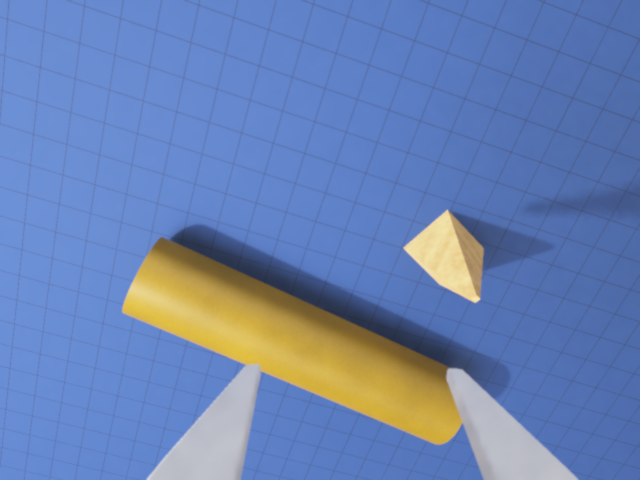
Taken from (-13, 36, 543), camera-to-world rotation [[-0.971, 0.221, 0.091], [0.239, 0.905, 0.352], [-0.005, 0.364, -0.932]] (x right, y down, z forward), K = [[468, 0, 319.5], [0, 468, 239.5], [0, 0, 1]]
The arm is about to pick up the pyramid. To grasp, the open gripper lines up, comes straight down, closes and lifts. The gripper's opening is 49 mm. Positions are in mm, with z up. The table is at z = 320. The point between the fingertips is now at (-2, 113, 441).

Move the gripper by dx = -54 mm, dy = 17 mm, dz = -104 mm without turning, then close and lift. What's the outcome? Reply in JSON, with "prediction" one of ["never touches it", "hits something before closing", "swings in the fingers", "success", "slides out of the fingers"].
{"prediction": "slides out of the fingers"}
